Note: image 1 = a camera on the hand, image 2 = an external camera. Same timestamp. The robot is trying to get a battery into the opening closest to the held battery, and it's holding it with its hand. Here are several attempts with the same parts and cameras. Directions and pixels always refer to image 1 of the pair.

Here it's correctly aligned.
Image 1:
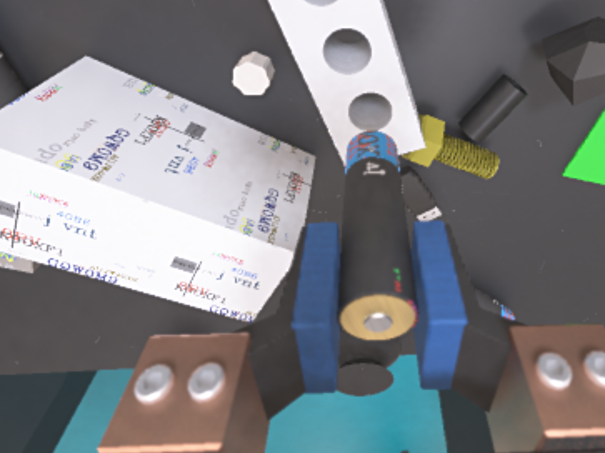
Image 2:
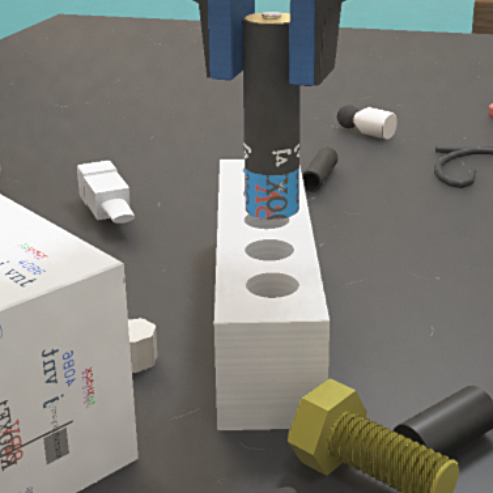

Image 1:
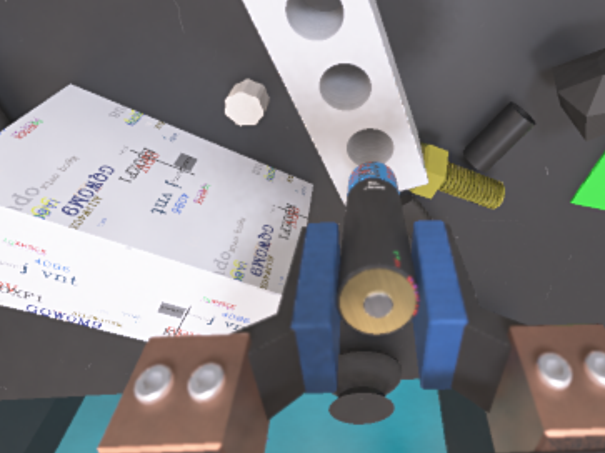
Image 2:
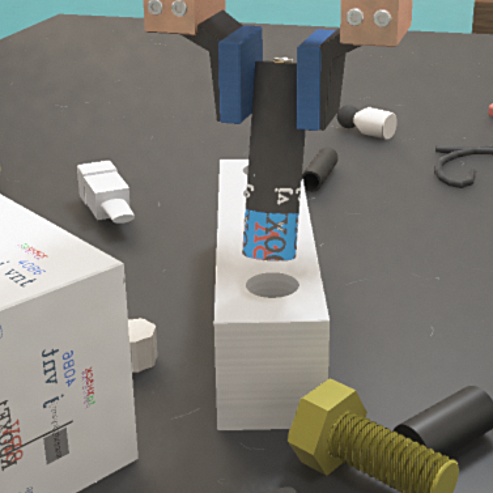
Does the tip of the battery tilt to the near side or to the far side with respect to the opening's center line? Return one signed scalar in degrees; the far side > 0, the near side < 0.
16
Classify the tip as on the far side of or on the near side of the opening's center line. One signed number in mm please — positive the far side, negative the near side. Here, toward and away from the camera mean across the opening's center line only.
6.3
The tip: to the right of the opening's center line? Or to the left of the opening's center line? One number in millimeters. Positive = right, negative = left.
0.5
